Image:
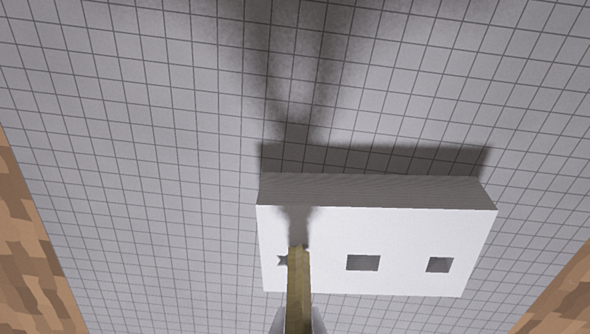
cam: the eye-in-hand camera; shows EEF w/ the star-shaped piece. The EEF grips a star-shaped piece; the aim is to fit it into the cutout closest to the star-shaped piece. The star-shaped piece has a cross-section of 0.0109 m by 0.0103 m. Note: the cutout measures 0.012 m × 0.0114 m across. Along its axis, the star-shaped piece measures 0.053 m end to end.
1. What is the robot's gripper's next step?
Move the star-shaped piece 4.9 mm left and 8.9 mm farther from the camera. Then push it straight in.
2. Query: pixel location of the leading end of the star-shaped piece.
(297, 251)
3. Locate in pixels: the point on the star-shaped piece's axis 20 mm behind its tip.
(297, 286)
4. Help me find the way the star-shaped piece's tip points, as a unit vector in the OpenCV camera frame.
[0.00, -0.55, 0.84]
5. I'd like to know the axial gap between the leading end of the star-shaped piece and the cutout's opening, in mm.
1.5
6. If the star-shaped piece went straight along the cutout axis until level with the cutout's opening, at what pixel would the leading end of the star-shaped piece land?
(297, 249)
